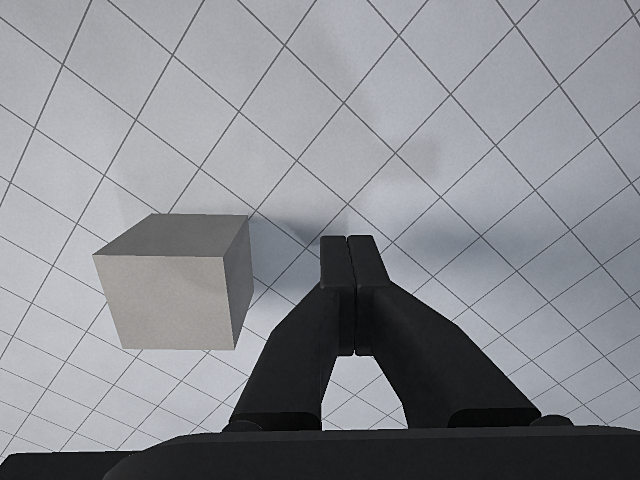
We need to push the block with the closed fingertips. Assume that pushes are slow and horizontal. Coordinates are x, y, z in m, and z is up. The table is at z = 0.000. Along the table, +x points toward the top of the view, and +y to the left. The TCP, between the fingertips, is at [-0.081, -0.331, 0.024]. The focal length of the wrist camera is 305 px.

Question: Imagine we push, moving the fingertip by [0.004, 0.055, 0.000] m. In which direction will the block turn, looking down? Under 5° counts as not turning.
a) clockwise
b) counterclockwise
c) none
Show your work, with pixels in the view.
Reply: The push goes from [346, 266] to [172, 256].
In the view, it goes mostly left.
The center of mass is at [190, 276]. Projected to the push's height, it's at [182, 287].
The push's line passes above the center of mass.
Pushing left, above the center of mass, turns it counterclockwise.
Answer: b

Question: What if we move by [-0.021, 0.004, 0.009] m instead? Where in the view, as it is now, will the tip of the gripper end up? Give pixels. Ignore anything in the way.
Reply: [335, 337]

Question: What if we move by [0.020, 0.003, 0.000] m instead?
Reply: [337, 206]

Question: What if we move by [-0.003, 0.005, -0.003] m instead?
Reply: [329, 270]
